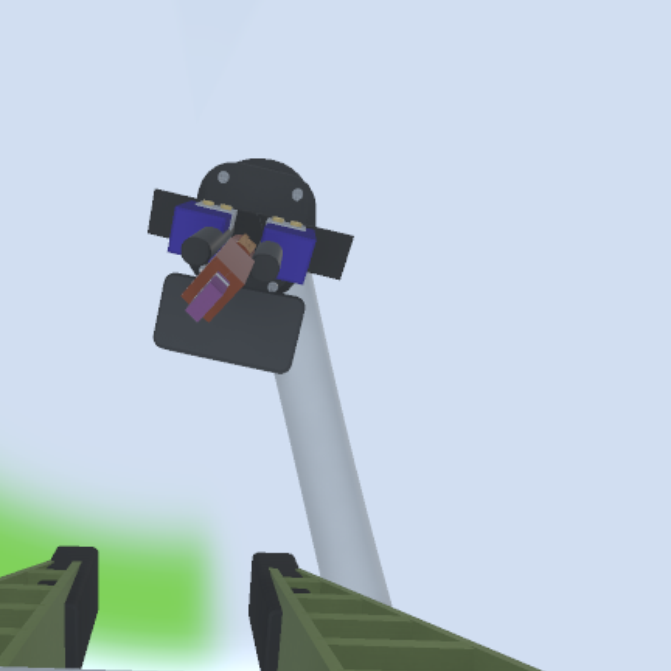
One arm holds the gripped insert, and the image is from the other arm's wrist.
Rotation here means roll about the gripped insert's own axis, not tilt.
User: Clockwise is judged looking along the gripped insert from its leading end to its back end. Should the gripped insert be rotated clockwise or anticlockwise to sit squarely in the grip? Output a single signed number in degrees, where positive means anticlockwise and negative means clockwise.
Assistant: 30.1
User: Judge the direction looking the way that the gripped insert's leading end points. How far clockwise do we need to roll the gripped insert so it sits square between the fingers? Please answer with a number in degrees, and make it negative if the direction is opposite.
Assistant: 30.1
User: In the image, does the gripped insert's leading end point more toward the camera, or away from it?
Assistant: Toward
